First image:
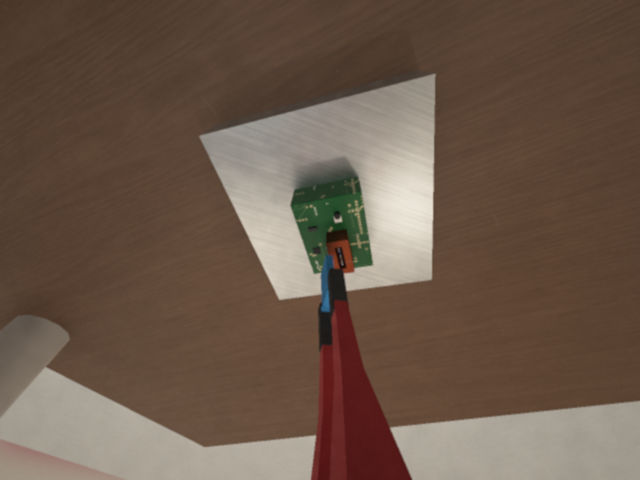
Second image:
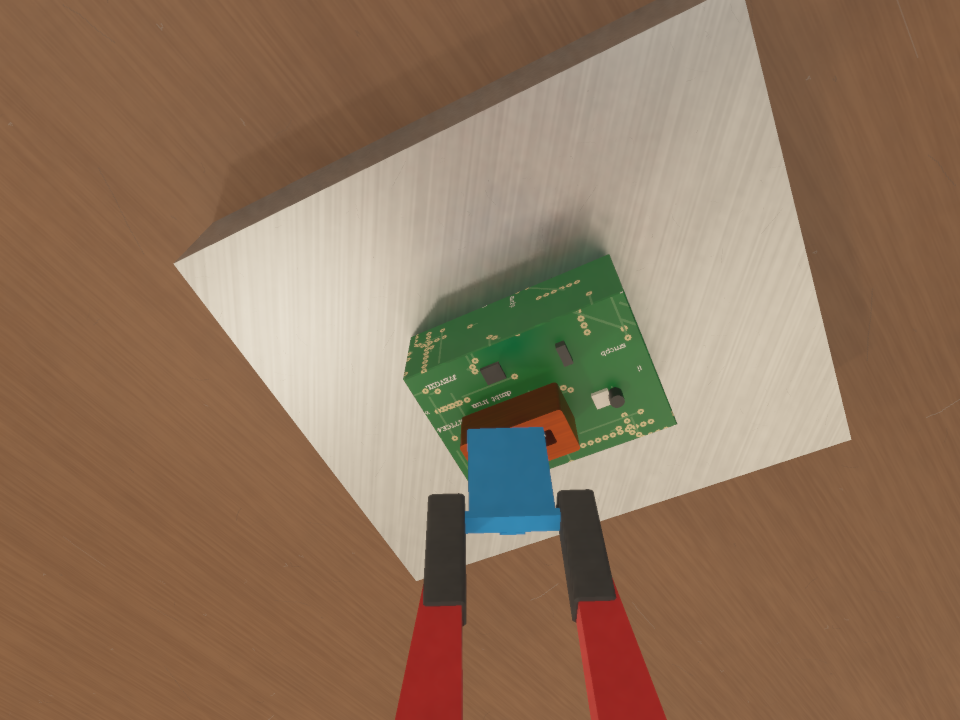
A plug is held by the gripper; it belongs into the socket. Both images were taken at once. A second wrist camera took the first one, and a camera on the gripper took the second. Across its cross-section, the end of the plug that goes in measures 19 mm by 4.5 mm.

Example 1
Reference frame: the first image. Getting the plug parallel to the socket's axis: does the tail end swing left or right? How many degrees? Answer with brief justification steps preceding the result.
Leading end at (326, 265)
10 mm back along its center line: (327, 276)
If it were straight, that would be at (326, 276)
The difference has a component of 1.0 px right
At about 1.57 px/mm, that's 1.0 / 1.57 = 0.6 mm
Its tail end leans asin(0.6 / 10) = 3° that way, so its leading end points left
Answer: 3° left
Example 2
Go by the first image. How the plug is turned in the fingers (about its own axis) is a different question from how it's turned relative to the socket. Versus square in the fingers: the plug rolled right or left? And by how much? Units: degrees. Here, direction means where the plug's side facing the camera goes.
0°
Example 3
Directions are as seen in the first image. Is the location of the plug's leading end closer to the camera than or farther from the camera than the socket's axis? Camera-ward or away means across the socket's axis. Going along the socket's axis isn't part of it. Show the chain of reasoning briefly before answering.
The first image: leading end at (326, 265), socket at (340, 258)
The second image: leading end at (505, 433), socket at (519, 448)
Let g be the gap along the axis, d the offset away from the first image's camera, and s the offset to the right in the first image
s ≈ -9.6 mm
In the first image it looks 4.6 mm out along the axis: 0.65 g + 0.76 d + 0.03 s = 4.6
In the second image it looks -3.4 mm across the axis (right is positive): -0.99 d + 0.16 s = -3.4
Solving: g = 5.3 mm, d = 1.9 mm
Answer: Farther
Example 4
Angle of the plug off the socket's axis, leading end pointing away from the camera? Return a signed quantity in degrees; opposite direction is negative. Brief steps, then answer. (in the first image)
If it were straight, the plug would be seen about 42° from end-on
It's seen about 42° from end-on
Its tail end leans 42 - 42 = 0°
Answer: 0
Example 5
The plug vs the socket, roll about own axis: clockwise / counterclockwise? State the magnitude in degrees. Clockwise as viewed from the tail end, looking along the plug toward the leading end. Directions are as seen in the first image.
24° clockwise
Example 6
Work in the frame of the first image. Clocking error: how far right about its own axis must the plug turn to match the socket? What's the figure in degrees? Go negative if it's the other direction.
-24
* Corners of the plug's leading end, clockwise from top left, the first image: (326, 254), (332, 255), (326, 276), (320, 275)
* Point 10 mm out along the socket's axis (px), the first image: (341, 268)
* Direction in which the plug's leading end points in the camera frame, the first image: [-0.02, -0.57, 0.82]
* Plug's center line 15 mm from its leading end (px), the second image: (508, 476)
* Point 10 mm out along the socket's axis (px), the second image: (521, 473)
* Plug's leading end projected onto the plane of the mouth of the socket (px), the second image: (504, 421)
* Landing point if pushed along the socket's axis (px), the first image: (326, 260)
